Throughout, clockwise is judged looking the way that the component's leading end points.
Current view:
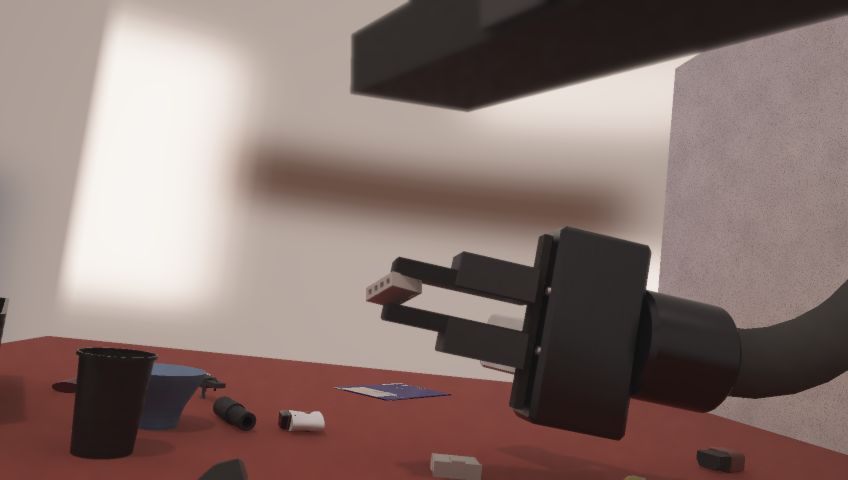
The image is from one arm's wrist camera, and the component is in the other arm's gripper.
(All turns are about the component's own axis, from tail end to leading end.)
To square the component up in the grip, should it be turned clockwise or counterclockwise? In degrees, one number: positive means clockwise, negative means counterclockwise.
-23
